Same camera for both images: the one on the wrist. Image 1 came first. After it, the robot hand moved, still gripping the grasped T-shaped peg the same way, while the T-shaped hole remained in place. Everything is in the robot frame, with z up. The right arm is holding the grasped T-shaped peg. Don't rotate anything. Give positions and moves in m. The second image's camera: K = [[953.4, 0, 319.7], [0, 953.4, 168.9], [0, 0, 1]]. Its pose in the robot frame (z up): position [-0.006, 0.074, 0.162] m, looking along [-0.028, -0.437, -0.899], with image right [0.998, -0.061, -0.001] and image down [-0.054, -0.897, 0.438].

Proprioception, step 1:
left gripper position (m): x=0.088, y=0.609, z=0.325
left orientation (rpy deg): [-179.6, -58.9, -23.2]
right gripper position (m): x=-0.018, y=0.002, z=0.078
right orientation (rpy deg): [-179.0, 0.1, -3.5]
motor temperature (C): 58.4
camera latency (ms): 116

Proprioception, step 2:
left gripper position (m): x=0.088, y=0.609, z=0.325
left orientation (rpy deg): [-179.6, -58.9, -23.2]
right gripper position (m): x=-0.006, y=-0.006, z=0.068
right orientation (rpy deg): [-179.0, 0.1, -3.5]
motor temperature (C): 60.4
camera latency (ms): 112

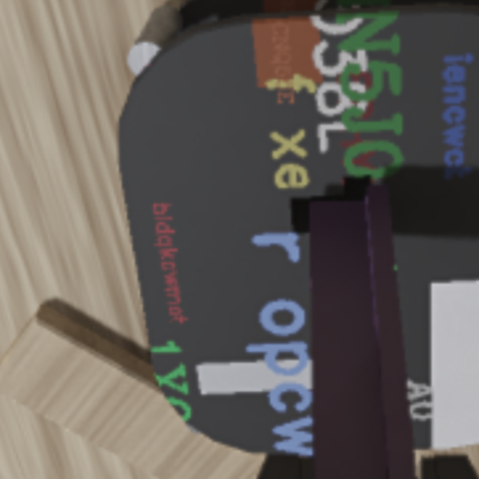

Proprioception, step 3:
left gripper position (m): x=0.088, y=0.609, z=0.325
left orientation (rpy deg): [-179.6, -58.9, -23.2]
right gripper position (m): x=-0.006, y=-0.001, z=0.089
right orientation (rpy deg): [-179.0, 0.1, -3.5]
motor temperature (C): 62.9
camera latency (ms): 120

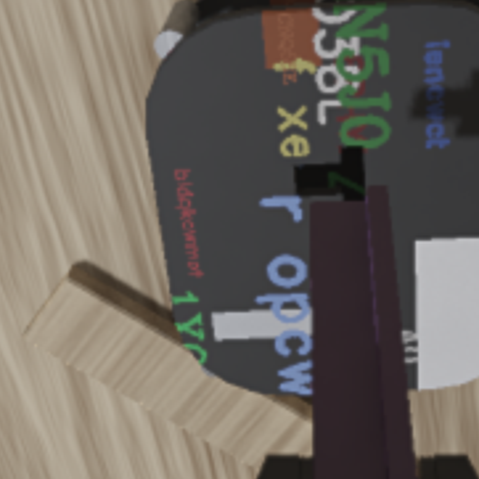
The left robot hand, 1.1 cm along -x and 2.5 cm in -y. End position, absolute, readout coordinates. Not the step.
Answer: x=0.077, y=0.584, z=0.325
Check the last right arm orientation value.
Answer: [-179.0, 0.1, -3.5]
